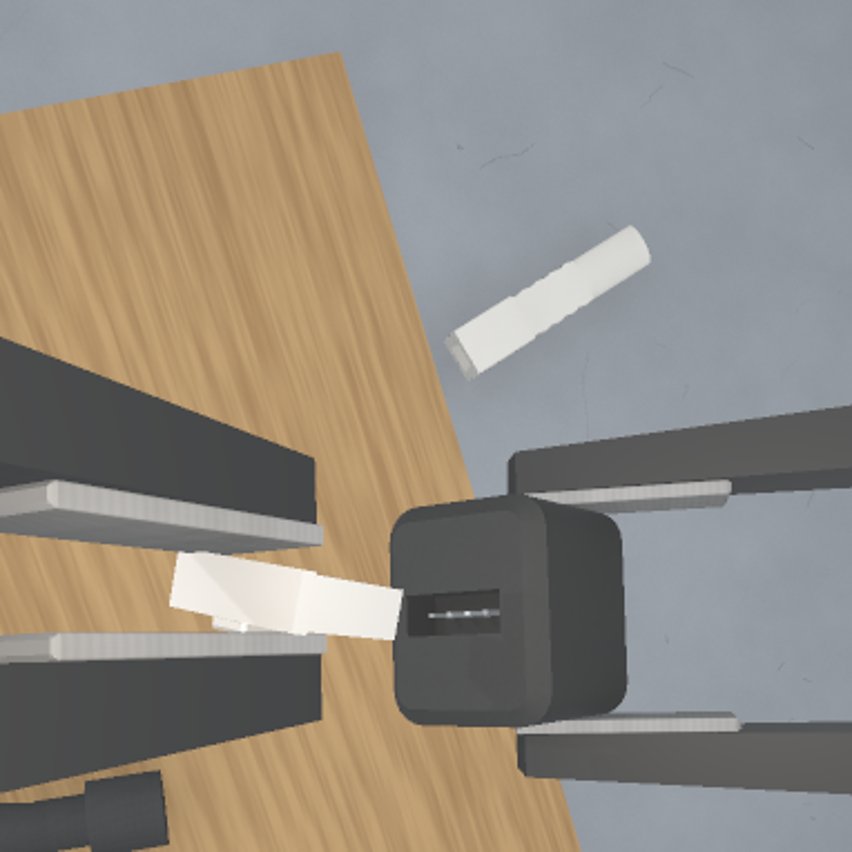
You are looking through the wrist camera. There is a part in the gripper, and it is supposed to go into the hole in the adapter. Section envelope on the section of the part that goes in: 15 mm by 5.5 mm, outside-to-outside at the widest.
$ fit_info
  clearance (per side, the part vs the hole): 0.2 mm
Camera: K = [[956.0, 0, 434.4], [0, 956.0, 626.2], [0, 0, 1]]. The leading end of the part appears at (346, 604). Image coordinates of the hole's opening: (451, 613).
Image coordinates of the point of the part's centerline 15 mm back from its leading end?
(254, 591)

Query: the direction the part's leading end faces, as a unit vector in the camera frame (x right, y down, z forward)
[0.53, 0.07, 0.85]

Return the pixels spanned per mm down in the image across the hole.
7.3

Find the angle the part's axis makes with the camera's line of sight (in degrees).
38°

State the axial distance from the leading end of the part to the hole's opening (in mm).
26.9 mm

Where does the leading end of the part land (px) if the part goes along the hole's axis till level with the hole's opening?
(474, 609)

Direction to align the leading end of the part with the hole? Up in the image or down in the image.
Down

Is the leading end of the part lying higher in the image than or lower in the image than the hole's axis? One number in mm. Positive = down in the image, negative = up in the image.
-0.7

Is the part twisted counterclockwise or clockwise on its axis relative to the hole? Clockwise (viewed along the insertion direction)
Clockwise

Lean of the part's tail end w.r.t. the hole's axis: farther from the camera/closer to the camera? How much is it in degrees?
Closer, 3°

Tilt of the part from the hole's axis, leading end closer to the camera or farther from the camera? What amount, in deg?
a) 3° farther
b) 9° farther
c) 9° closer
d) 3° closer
a

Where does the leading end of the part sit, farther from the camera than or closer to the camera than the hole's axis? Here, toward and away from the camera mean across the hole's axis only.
Closer

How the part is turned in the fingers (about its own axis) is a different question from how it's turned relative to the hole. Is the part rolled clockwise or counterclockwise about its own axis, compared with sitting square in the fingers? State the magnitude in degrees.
Clockwise, 12°
